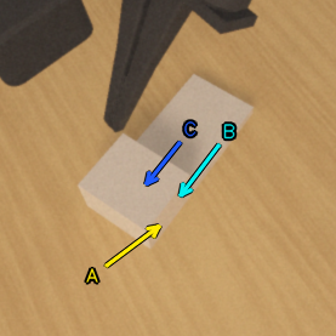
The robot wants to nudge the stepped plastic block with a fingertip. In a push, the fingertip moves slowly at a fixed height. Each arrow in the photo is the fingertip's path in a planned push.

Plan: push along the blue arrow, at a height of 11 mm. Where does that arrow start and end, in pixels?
From (179, 143) to (146, 183)

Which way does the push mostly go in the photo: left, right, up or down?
down

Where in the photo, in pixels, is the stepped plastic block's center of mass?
(155, 170)

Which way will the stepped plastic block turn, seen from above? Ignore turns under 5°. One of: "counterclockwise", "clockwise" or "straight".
straight
